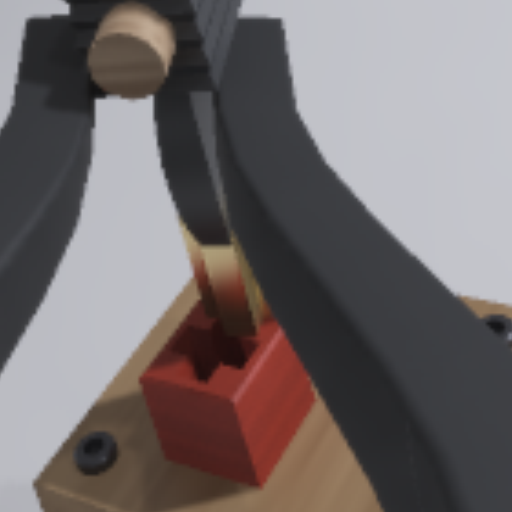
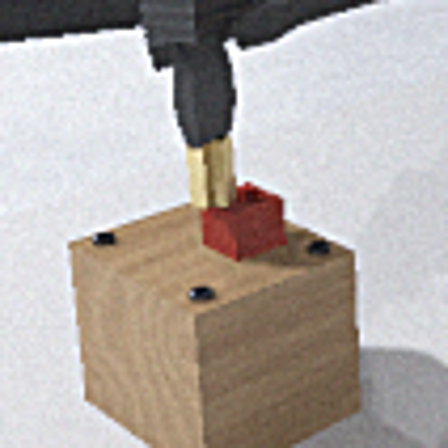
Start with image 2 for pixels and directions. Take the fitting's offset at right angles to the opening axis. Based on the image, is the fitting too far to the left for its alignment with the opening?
Yes

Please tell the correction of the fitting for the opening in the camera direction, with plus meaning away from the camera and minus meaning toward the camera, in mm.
+2.6 mm

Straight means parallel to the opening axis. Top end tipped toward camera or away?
away

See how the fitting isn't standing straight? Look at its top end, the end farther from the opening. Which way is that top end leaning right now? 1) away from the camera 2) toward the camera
1

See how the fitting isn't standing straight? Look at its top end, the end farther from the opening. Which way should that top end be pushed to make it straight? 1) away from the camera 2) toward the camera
2
